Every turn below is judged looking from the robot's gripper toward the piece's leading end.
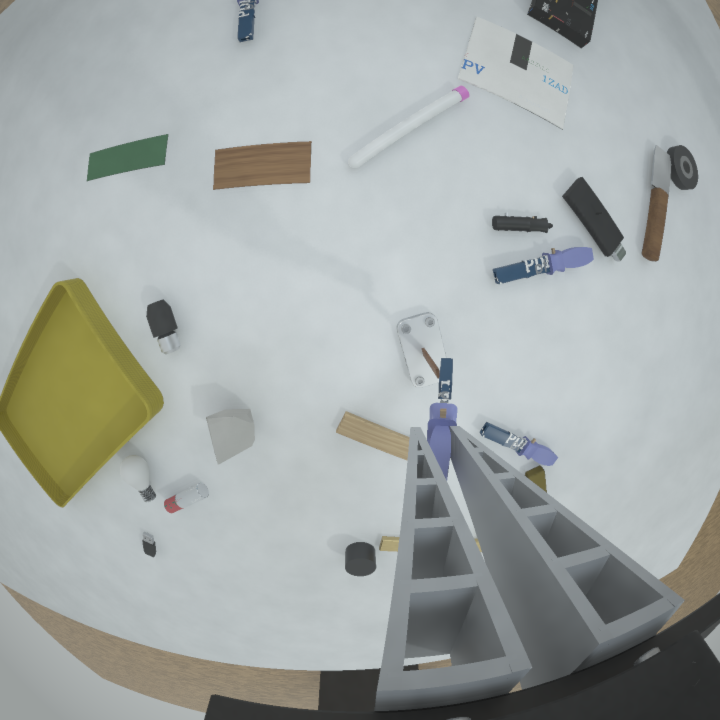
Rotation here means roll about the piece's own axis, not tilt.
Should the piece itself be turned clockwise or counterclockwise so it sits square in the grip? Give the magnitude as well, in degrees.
Clockwise, 5°
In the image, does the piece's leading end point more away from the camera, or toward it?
Away
